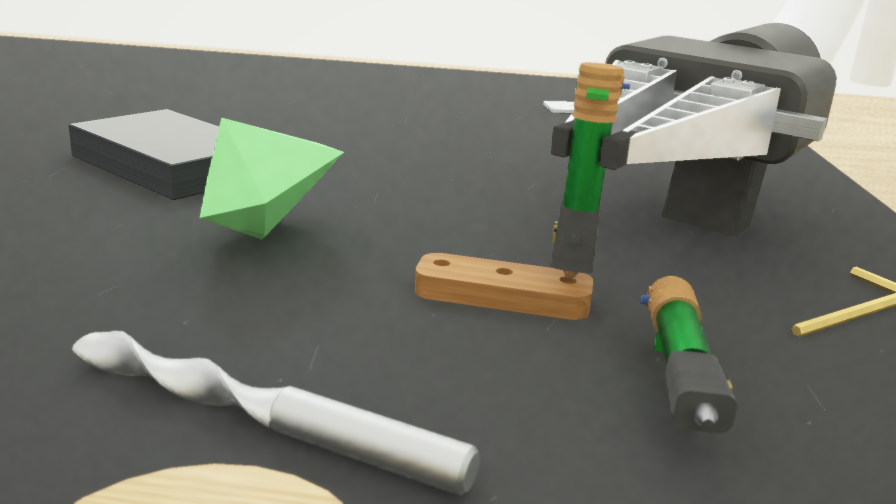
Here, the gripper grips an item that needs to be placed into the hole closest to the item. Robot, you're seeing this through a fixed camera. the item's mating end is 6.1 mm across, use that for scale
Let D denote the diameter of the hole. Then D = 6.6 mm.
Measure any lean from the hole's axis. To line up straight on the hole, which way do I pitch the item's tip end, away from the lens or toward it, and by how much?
Away from the lens, 3°
